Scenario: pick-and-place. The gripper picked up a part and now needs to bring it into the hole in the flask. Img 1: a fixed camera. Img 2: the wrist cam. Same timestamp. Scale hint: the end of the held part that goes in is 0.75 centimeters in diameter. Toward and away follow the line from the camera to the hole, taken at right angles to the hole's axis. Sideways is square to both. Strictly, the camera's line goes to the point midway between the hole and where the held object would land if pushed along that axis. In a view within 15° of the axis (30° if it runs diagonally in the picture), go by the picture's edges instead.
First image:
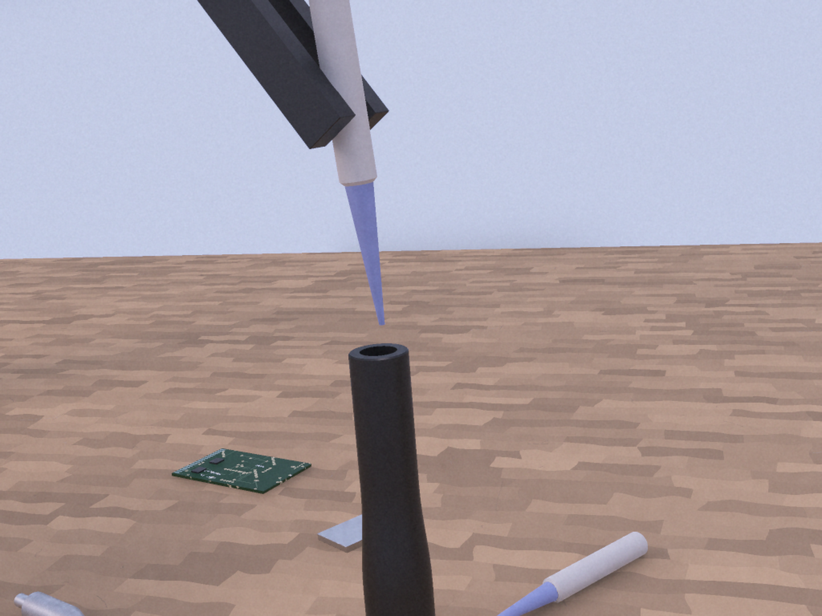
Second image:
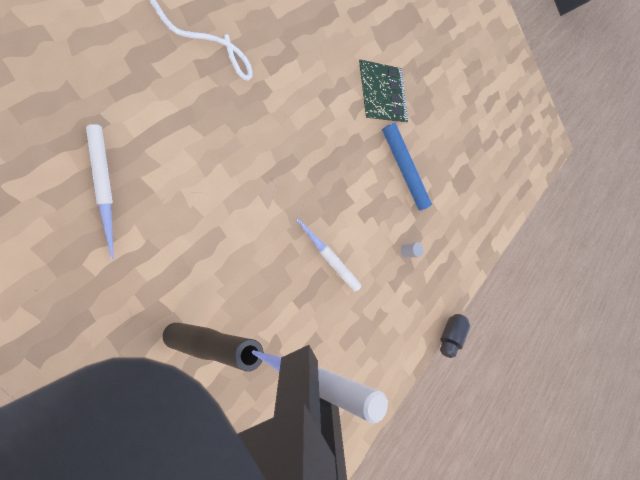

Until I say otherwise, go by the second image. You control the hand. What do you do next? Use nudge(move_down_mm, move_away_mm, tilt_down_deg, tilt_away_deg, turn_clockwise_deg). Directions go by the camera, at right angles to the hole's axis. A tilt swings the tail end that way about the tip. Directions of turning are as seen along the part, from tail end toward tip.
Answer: nudge(2.0, 1.9, -5, 0, 0)
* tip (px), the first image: (382, 324)
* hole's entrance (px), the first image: (378, 350)
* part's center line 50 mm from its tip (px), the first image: (351, 136)
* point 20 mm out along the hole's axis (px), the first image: (372, 277)
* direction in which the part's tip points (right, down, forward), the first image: [0.15, 0.96, 0.24]
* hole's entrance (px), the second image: (249, 355)
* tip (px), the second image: (253, 352)
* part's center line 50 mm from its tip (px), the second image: (306, 375)
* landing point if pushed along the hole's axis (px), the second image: (247, 350)
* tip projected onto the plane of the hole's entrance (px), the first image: (384, 348)
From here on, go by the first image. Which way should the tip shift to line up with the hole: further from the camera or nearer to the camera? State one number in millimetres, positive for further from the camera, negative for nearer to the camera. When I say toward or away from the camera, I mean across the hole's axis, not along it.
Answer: -2.2
